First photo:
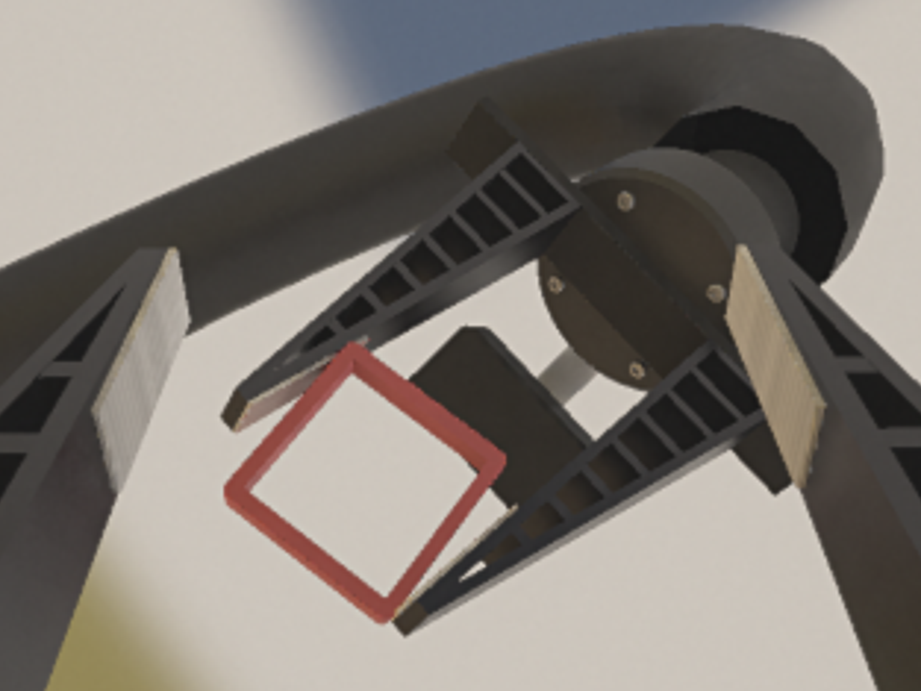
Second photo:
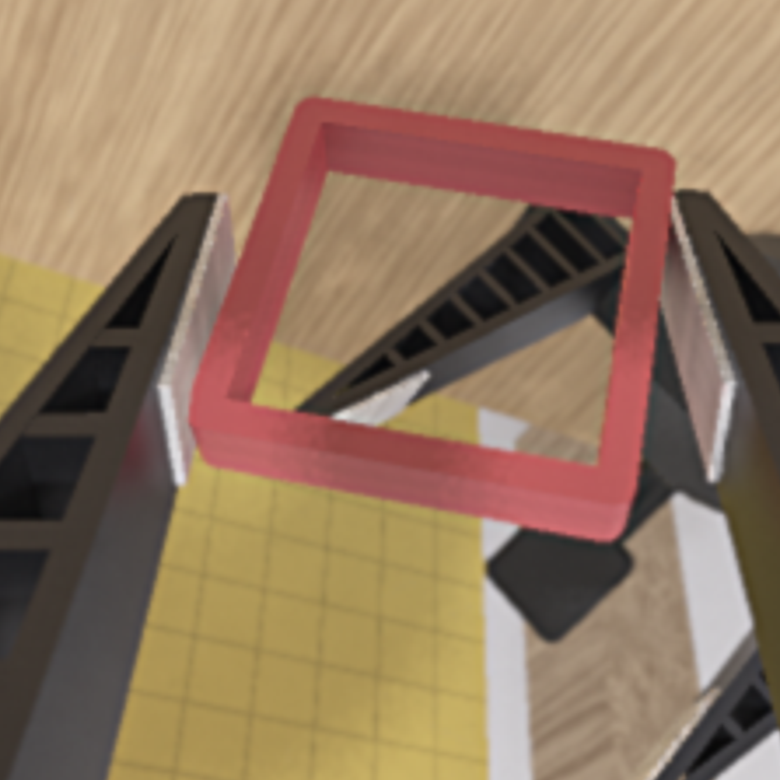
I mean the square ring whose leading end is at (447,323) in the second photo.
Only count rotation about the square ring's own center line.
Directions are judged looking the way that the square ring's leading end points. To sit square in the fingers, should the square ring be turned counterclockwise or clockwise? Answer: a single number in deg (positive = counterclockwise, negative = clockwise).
12
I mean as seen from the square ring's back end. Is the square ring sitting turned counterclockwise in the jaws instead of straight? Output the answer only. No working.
no
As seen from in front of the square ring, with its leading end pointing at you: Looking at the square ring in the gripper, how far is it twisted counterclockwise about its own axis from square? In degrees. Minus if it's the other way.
12
